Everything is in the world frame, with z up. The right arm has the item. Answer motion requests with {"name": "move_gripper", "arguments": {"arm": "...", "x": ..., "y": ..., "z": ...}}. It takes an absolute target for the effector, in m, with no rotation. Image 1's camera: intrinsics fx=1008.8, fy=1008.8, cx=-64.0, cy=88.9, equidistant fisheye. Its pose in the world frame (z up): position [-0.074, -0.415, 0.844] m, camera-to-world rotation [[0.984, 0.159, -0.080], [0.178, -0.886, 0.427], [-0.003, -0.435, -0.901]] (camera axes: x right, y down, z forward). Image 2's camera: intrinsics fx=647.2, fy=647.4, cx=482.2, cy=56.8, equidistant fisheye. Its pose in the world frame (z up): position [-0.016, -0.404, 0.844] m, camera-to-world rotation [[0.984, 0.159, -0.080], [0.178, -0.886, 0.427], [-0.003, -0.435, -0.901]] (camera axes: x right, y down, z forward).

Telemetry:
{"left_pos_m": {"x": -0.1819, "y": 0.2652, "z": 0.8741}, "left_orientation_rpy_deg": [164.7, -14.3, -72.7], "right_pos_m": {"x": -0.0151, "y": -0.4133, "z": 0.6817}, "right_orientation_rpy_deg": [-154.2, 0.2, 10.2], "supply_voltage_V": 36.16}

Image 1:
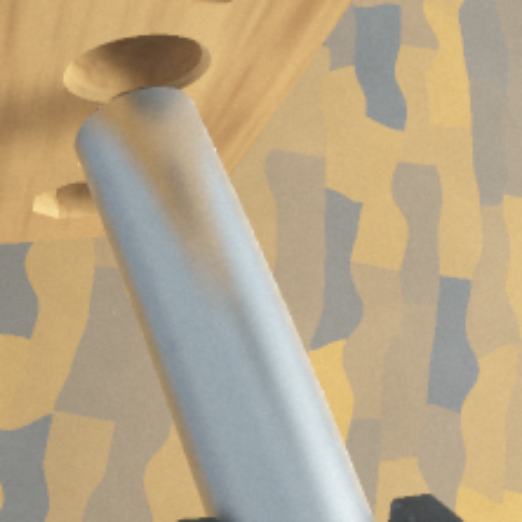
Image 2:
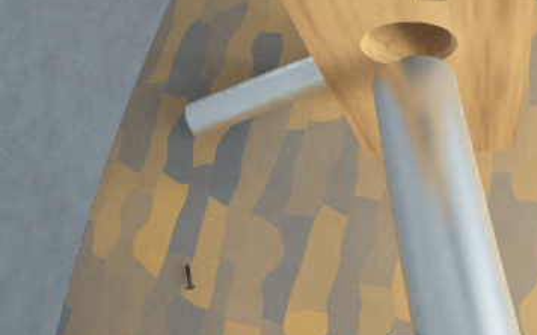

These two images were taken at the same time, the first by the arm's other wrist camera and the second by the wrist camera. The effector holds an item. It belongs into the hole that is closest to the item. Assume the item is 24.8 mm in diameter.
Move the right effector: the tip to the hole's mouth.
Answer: {"name": "move_gripper", "arguments": {"arm": "right", "x": -0.0164, "y": -0.4077, "z": 0.6922}}
